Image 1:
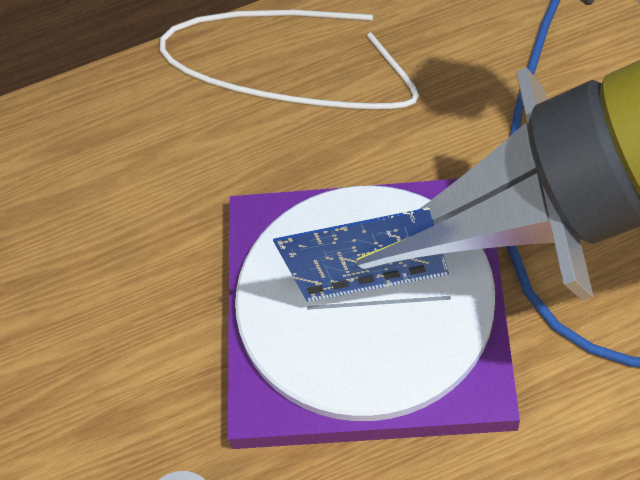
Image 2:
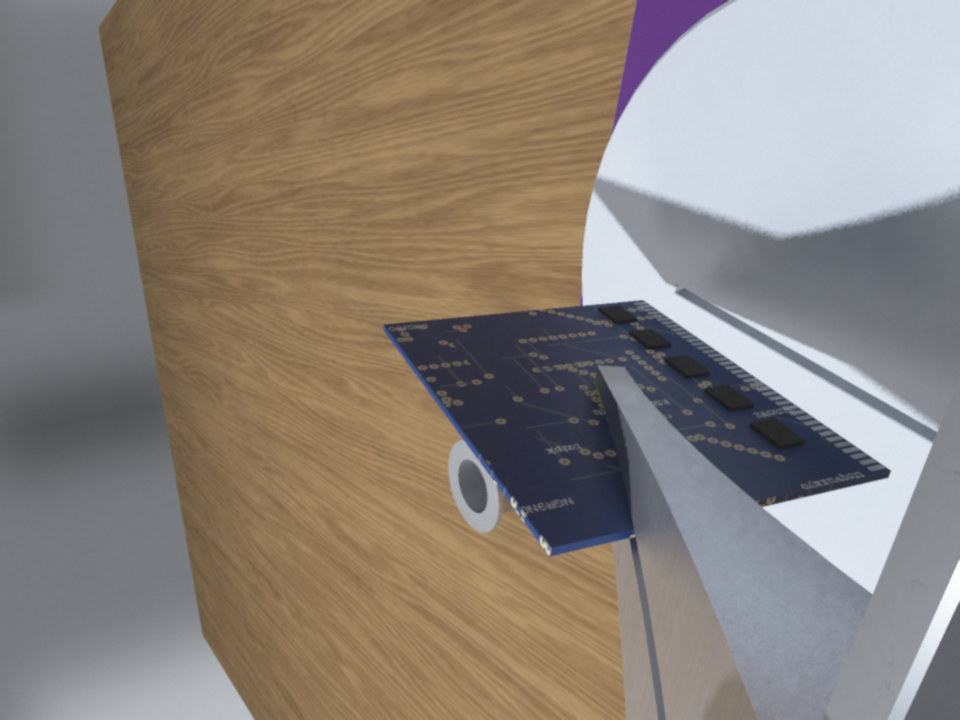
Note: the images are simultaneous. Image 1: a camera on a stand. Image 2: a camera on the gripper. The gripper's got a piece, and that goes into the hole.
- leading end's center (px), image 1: (377,287)
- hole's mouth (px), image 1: (378,302)
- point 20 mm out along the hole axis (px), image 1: (376,285)
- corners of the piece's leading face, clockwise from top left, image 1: (309,298), (445,273), (446,275), (310,301)
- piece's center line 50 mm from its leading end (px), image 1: (358,242)
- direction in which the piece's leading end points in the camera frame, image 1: [0.24, 0.48, 0.84]
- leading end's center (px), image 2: (744,373)
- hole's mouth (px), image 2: (797,358)
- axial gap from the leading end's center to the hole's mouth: 17.8 mm
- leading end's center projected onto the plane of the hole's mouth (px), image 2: (797,358)
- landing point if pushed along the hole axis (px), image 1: (378,302)
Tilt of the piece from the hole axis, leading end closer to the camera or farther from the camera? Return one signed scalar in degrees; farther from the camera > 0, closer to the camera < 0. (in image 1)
0.2
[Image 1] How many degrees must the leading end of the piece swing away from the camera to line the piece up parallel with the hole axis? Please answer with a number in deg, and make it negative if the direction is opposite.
-0.2
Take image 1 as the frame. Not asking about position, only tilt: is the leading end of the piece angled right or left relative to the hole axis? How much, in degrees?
right, 8.8°
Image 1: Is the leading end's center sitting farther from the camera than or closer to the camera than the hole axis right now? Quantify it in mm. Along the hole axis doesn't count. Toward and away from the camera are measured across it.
0.0 mm
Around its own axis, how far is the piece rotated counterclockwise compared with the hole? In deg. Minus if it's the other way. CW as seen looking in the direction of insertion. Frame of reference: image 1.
2.8
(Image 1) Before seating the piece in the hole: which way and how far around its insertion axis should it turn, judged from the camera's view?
clockwise 2.8°
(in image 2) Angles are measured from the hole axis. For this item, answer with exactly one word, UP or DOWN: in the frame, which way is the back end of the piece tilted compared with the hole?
UP
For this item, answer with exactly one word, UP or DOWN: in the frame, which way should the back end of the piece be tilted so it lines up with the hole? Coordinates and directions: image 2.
DOWN
